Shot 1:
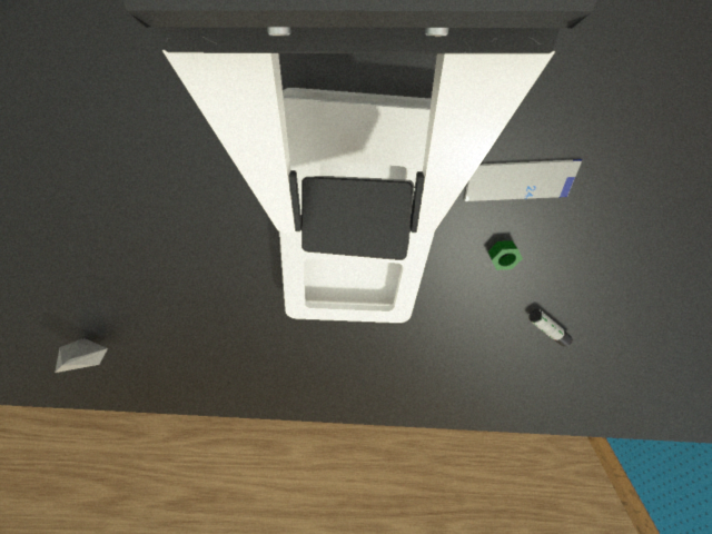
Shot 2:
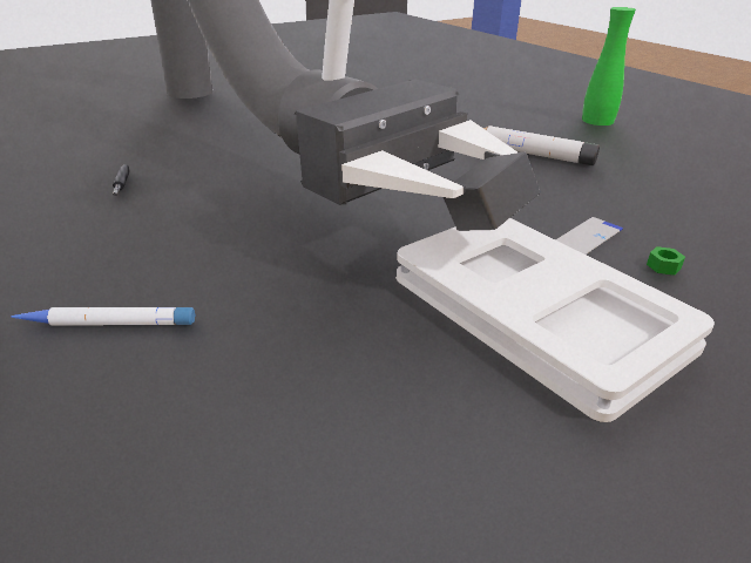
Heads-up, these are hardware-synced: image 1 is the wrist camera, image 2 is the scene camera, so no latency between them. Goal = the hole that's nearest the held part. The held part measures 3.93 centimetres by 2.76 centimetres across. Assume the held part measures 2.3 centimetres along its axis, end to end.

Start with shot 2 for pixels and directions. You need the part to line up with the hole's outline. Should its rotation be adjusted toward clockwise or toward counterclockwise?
It should be adjusted toward clockwise.
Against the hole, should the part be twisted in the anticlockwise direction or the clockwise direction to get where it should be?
clockwise
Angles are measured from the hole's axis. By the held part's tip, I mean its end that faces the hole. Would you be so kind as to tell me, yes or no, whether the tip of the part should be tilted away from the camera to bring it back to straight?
Yes
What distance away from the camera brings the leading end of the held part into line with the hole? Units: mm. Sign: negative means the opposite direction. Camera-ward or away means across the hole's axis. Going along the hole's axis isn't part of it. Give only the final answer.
-3
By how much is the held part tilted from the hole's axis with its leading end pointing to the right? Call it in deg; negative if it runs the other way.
+27.4
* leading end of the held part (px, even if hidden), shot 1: (364, 211)
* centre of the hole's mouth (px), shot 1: (361, 192)
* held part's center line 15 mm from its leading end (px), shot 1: (357, 215)
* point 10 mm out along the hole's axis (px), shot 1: (362, 202)
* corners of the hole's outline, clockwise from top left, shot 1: (319, 160), (409, 166), (398, 220), (318, 215)
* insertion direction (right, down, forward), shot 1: [-0.01, -0.64, 0.77]
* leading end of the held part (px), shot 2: (498, 212)
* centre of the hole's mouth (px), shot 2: (499, 258)
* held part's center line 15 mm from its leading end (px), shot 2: (488, 185)
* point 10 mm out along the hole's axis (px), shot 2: (502, 242)
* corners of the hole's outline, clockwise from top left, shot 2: (452, 258), (505, 236), (547, 258), (493, 283)
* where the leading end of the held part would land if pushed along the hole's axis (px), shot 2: (492, 255)
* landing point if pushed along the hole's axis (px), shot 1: (362, 182)
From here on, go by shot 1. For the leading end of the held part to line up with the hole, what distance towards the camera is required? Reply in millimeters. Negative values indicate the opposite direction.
-5
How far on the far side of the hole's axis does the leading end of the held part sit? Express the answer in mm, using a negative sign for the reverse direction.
-5
